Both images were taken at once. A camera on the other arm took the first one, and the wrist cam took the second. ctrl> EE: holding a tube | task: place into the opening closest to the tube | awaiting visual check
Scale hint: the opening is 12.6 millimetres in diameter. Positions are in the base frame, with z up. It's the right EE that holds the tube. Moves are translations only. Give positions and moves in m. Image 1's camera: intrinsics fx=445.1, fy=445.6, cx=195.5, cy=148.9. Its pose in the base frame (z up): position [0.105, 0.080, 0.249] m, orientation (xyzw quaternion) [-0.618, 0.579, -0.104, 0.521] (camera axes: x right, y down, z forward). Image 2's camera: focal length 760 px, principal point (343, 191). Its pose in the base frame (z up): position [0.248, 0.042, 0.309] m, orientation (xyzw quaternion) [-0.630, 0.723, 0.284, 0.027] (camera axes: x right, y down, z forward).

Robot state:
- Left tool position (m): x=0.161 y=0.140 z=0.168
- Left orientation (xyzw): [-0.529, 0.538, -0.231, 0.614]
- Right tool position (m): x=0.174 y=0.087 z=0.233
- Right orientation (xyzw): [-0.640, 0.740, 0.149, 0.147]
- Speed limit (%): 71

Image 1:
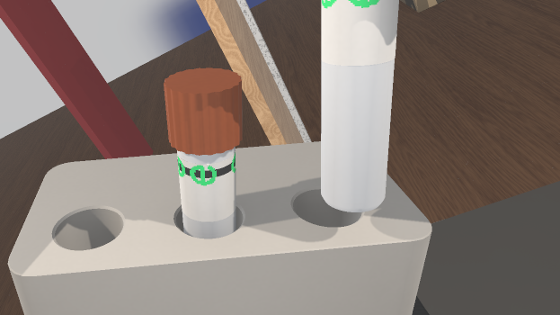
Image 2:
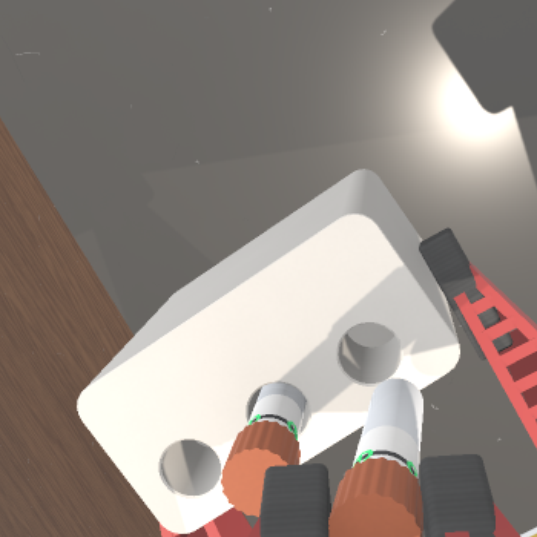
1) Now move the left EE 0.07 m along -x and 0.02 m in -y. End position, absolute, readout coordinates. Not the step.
x=0.091 y=0.120 z=0.168

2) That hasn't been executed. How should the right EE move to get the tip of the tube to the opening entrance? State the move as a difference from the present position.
x=0.006 y=0.007 z=-0.006
